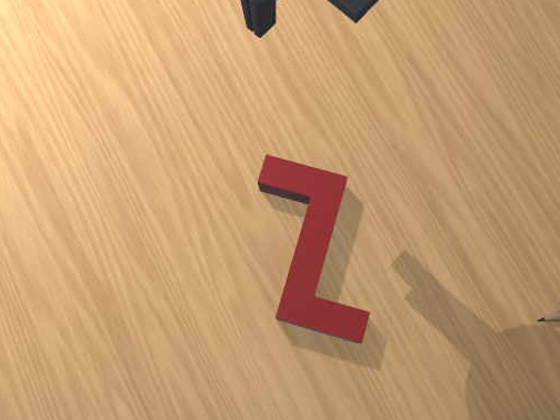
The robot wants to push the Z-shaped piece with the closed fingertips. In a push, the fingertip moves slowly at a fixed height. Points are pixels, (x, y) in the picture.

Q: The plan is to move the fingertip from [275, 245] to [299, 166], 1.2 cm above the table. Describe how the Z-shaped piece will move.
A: It slides, and turns clockwise by about 10° (seen from above).
